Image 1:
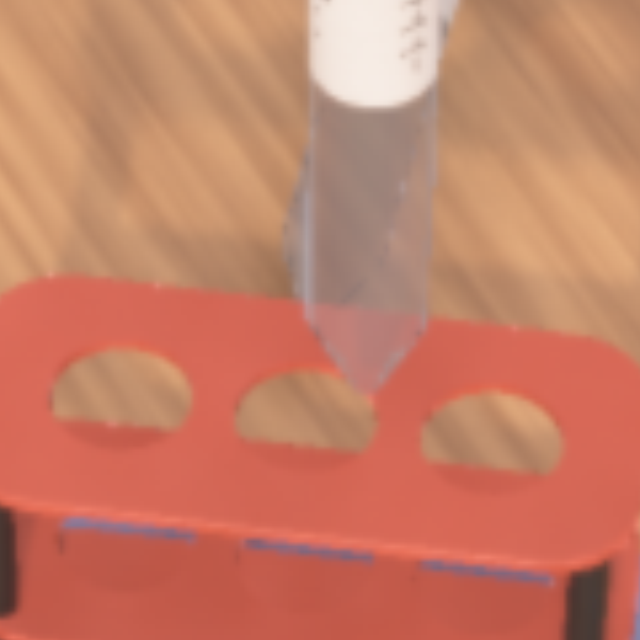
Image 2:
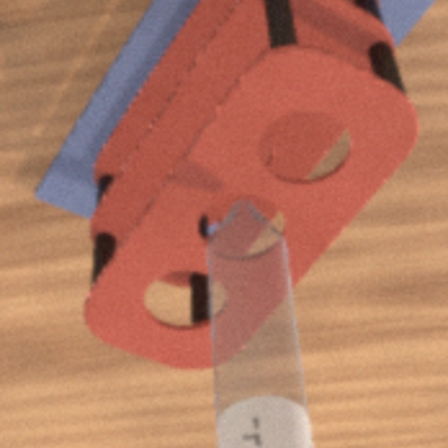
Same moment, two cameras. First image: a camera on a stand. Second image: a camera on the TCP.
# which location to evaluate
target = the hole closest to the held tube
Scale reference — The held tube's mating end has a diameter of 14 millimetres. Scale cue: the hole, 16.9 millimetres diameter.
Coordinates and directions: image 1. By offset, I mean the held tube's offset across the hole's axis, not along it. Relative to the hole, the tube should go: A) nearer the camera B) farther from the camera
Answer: A

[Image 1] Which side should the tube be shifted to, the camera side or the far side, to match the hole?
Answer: The camera side, 3.0 mm.

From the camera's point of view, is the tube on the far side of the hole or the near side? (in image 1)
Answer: The far side

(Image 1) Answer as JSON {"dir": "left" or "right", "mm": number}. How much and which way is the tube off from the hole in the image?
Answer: {"dir": "right", "mm": 6.9}

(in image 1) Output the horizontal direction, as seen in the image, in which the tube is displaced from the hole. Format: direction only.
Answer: right

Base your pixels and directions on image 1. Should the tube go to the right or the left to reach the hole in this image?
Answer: The left
